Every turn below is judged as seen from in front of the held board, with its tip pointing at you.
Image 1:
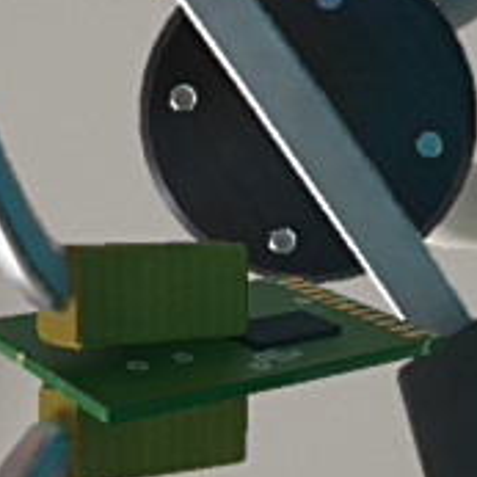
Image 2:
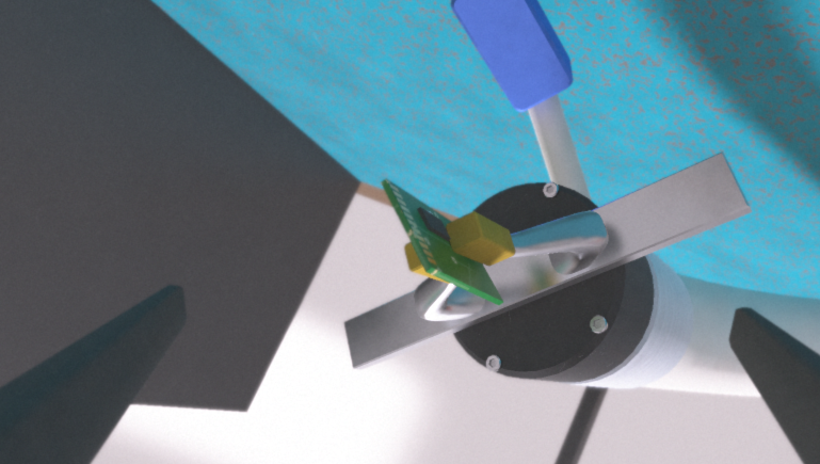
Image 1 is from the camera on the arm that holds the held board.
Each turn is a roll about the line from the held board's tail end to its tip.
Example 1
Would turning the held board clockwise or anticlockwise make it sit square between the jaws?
clockwise
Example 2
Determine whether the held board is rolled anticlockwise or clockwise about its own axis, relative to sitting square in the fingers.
anticlockwise
